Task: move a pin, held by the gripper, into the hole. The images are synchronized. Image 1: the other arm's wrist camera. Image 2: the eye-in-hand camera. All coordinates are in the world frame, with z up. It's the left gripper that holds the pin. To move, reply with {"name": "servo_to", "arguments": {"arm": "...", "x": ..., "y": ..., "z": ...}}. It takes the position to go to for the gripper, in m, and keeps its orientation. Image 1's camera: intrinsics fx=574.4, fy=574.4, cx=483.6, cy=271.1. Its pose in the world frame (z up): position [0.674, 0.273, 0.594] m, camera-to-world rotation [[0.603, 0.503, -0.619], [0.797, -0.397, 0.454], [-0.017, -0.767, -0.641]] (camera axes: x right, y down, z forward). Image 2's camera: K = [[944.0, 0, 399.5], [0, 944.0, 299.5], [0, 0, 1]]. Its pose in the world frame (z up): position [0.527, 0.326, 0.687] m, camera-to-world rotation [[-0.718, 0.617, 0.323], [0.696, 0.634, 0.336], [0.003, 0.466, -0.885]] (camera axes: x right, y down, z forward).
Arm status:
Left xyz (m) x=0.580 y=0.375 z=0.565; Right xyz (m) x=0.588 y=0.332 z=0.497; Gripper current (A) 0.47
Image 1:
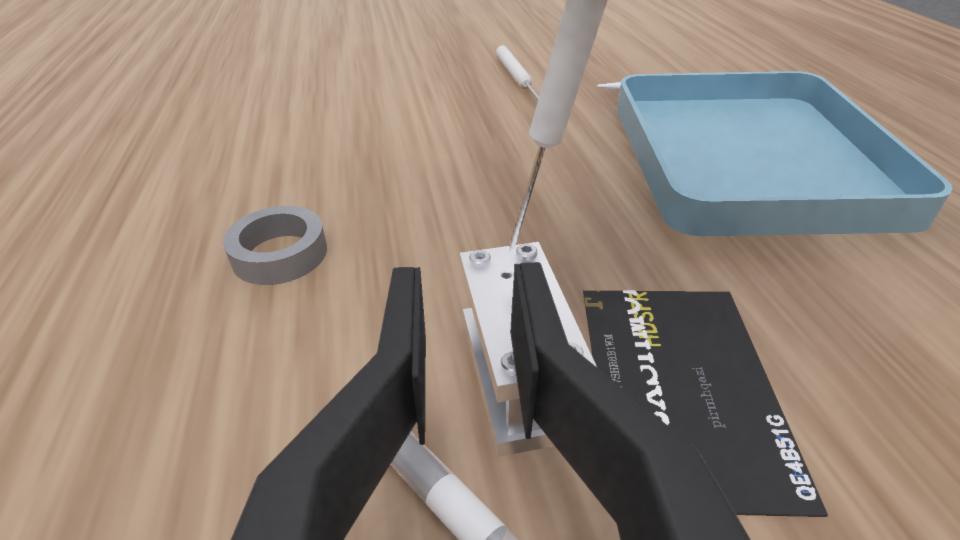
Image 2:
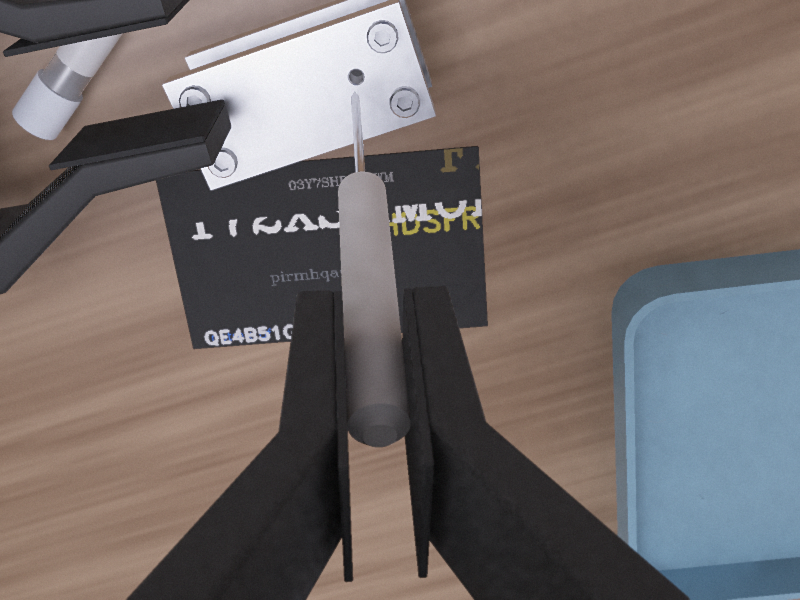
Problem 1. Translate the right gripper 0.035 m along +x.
{"name": "servo_to", "arguments": {"arm": "right", "x": 0.623, "y": 0.332, "z": 0.497}}

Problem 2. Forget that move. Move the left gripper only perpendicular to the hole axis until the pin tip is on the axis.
{"name": "servo_to", "arguments": {"arm": "left", "x": 0.579, "y": 0.374, "z": 0.565}}
